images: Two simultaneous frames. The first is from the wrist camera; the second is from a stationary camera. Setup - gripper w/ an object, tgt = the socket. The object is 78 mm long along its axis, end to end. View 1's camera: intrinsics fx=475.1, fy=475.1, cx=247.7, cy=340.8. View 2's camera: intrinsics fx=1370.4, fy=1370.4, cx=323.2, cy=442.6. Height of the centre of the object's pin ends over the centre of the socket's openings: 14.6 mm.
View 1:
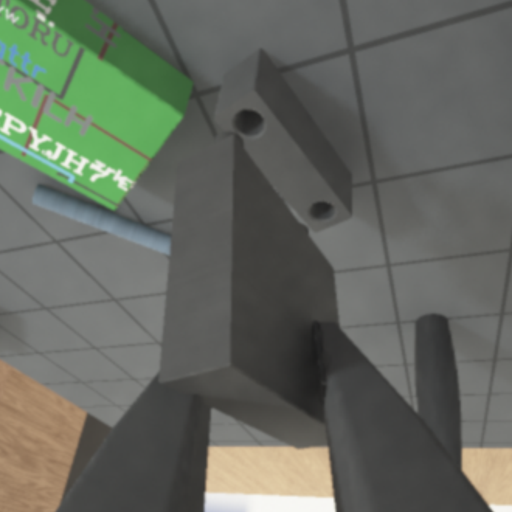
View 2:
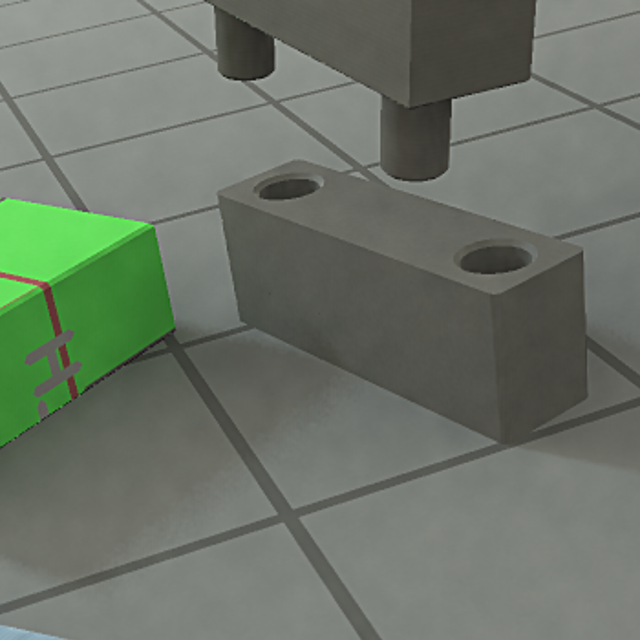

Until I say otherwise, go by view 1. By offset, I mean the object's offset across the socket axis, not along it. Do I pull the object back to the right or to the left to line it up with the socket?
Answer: right
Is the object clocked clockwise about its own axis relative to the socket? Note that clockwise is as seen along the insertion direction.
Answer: Yes
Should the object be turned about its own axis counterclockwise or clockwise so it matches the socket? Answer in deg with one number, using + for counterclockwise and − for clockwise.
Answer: 8
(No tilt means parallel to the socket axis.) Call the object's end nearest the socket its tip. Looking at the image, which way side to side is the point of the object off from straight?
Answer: Left
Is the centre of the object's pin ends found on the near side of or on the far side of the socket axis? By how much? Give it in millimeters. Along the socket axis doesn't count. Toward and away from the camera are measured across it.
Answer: Near side, 4 mm
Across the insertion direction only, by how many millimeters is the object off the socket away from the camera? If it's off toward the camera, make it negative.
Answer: -4 mm
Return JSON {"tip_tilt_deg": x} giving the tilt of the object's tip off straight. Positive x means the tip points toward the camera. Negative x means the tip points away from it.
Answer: {"tip_tilt_deg": 2}
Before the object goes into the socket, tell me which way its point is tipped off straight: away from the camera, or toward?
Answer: Toward
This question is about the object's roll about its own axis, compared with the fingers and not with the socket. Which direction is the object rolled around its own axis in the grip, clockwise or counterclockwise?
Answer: Counterclockwise
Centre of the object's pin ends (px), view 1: (266, 190)
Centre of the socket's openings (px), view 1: (289, 172)
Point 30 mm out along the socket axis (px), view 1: (282, 237)
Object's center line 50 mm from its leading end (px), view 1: (269, 323)
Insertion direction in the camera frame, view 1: [0.12, -0.87, 0.48]
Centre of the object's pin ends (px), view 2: (323, 117)
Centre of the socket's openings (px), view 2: (383, 218)
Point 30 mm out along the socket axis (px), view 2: (359, 9)
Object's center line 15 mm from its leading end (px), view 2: (322, 11)
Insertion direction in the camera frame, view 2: [0.13, 0.84, 0.52]
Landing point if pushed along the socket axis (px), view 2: (336, 212)
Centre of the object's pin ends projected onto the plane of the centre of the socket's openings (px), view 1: (270, 160)
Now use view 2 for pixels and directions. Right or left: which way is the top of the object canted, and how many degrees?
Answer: Right, 7 degrees
